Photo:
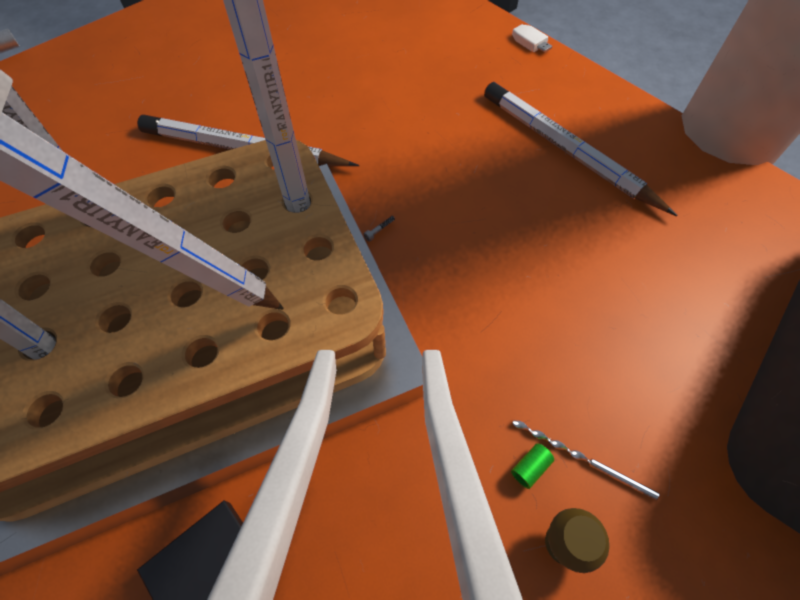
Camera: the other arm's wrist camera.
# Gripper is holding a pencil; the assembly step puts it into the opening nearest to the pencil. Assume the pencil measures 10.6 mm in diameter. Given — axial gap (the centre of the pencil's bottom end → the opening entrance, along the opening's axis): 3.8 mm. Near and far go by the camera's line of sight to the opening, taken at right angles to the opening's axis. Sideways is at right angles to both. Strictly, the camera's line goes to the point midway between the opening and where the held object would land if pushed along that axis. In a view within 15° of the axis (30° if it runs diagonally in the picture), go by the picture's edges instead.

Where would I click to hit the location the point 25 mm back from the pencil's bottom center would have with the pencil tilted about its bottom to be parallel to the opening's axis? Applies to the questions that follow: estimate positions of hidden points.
[266, 270]

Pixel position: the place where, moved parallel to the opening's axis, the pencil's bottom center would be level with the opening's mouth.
[284, 313]

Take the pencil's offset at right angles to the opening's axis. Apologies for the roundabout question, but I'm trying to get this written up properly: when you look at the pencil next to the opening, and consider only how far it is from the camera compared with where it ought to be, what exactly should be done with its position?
Move it closer to the camera

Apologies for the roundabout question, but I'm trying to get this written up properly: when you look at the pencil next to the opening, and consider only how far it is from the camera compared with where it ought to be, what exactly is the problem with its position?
It's too far from the camera

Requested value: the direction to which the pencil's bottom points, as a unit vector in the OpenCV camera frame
[0.20, 0.26, 0.94]

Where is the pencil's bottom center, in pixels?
[282, 308]

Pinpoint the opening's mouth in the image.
[272, 325]

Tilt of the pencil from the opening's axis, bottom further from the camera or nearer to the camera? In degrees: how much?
7.2 degrees further

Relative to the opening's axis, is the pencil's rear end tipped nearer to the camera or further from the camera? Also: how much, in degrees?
7.2 degrees nearer

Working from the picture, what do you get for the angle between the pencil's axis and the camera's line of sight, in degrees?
28.7
